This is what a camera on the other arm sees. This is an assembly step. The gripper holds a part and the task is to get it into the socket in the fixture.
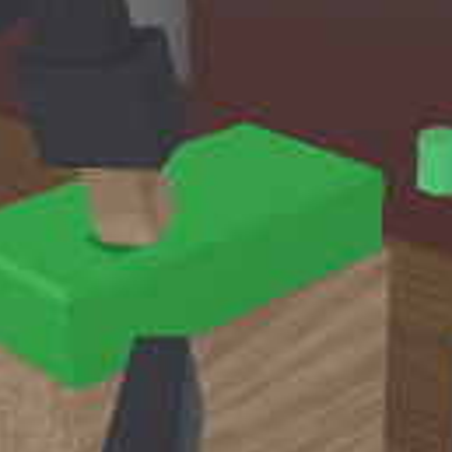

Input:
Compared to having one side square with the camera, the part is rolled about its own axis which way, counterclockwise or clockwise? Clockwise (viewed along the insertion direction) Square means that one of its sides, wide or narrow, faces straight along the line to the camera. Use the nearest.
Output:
clockwise
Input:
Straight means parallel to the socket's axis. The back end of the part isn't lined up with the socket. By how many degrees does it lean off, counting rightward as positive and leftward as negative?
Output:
-11°
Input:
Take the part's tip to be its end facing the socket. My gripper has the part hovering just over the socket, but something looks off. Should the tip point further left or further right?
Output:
Further left.
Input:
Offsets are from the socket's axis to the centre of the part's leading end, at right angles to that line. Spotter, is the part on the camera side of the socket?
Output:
Yes
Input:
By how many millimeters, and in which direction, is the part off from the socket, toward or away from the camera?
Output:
23.8 mm toward the camera
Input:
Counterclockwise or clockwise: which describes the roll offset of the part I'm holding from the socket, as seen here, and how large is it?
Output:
Counterclockwise, 25°.
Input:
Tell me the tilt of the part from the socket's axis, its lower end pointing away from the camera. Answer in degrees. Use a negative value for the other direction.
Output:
9
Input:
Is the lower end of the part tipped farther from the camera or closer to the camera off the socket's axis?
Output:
farther
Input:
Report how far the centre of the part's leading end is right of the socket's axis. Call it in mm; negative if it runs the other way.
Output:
2.5
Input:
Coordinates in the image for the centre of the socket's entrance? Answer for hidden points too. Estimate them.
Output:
[123, 237]
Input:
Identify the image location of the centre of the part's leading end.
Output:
[137, 225]
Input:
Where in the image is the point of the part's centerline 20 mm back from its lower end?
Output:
[106, 115]
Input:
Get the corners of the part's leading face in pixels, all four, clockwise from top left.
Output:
[123, 206], [177, 209], [152, 245], [97, 242]
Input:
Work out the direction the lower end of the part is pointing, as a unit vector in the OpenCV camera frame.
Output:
[0.12, 0.71, 0.70]
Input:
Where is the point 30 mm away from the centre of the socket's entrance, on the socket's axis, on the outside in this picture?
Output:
[113, 73]
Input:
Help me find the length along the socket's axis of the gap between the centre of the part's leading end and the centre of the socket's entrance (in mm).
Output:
12.8
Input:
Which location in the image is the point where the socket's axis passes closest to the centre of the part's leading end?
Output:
[118, 169]
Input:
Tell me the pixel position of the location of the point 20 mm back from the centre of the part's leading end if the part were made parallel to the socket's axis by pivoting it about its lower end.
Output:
[130, 102]
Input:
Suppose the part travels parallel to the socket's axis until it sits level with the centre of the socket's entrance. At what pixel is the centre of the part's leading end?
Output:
[142, 299]
